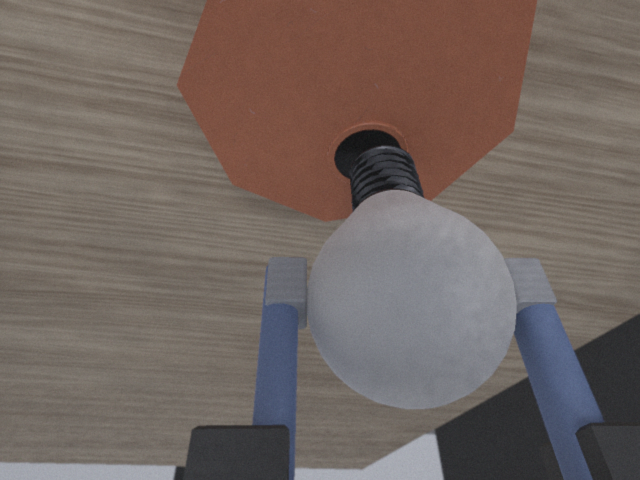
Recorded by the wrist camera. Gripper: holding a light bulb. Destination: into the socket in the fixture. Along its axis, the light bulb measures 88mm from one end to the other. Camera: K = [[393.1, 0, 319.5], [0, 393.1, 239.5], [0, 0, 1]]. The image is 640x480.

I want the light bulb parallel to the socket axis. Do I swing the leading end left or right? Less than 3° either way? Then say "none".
none
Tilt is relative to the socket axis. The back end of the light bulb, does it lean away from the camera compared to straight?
No
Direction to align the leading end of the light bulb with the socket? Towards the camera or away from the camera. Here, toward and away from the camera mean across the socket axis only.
towards
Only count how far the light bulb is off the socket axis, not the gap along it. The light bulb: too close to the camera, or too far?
Too far
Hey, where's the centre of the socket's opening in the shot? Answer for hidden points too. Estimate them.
(367, 157)
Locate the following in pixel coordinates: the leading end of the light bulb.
(381, 171)
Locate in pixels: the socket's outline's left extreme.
(334, 163)
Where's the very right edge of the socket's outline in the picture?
(401, 151)
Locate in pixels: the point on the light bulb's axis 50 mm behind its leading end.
(400, 274)
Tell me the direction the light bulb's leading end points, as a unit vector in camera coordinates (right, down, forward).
[-0.01, -0.75, 0.67]
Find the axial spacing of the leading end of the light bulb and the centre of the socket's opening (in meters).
0.0074 m
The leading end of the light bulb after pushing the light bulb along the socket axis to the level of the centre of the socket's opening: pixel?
(379, 158)
